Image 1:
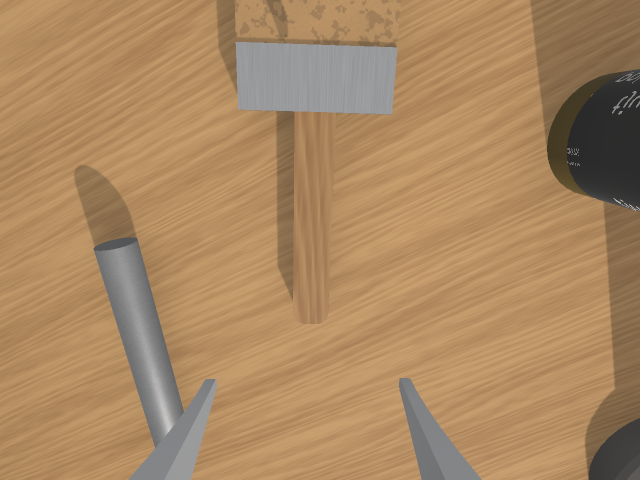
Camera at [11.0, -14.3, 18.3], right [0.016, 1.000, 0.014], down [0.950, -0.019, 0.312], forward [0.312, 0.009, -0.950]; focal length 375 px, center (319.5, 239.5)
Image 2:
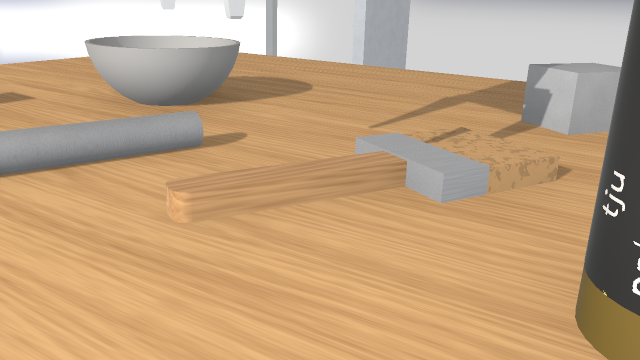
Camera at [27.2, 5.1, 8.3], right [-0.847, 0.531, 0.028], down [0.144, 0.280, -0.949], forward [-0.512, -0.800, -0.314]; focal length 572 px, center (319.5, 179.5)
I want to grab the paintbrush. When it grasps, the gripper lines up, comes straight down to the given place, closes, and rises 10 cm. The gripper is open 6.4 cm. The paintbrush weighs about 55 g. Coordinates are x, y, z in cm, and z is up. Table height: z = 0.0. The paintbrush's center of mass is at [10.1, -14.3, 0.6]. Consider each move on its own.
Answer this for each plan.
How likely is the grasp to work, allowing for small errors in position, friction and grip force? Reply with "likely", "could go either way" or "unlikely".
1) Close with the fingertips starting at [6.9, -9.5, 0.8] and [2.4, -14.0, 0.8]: unlikely
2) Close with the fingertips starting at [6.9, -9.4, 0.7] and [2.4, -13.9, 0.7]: unlikely
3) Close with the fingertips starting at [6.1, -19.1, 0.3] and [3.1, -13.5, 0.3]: unlikely
